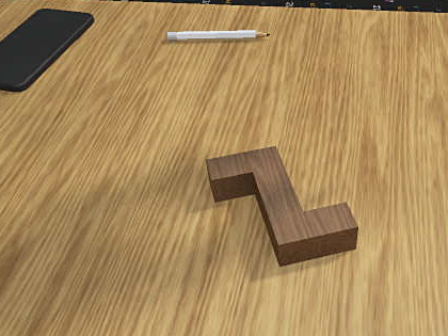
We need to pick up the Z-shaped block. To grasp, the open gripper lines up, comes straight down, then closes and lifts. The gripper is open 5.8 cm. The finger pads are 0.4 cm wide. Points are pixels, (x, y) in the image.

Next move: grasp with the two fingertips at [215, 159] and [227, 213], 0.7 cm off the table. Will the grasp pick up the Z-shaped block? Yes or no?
Yes
